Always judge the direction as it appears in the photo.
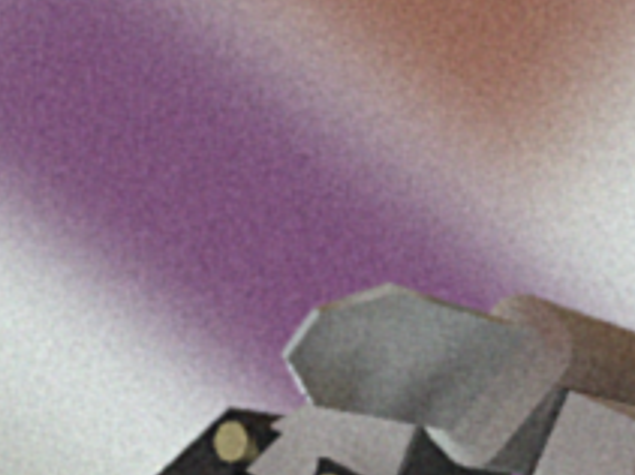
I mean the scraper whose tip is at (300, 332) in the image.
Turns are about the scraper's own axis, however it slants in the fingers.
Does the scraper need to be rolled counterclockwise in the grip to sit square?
yes
